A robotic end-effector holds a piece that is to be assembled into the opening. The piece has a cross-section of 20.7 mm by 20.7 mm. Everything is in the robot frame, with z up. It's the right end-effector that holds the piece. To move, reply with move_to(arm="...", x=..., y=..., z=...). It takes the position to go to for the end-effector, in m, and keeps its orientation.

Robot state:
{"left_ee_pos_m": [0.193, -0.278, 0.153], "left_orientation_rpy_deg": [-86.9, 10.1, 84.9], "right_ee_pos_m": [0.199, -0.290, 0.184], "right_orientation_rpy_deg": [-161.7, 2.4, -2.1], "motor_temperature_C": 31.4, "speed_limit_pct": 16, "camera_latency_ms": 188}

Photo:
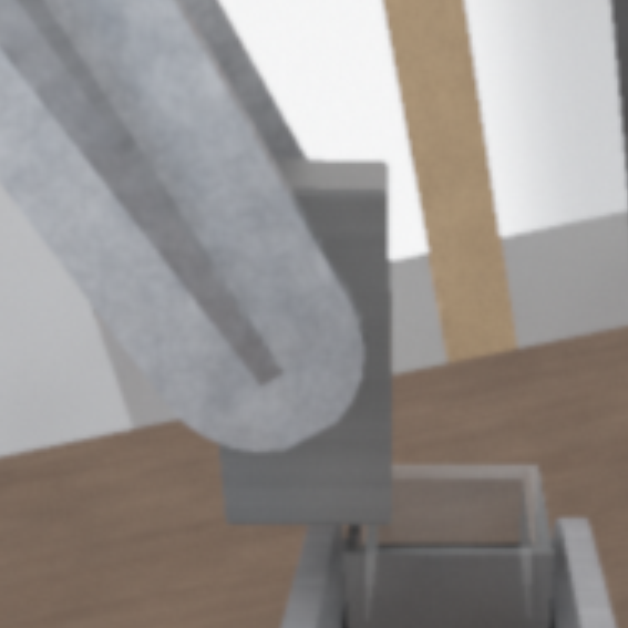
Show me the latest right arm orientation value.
[-161.7, 2.4, -2.1]
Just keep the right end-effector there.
move_to(arm="right", x=0.199, y=-0.290, z=0.184)
